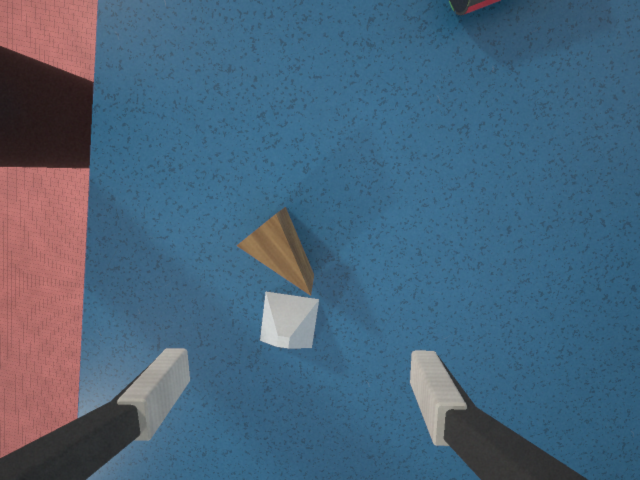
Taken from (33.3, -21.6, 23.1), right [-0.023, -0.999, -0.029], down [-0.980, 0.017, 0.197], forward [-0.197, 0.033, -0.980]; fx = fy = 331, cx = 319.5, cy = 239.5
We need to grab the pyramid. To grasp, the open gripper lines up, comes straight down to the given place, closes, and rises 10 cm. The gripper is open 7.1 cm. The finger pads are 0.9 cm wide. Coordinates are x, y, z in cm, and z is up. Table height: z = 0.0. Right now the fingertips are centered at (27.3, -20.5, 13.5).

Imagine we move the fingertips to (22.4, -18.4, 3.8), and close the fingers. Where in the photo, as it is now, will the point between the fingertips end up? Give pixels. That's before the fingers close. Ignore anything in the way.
(282, 349)

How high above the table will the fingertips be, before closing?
3.8 cm

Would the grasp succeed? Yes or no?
No

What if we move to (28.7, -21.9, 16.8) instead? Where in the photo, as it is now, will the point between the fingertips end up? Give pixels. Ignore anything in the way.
(345, 396)

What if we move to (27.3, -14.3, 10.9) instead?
(151, 329)

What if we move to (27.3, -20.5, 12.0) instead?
(302, 342)
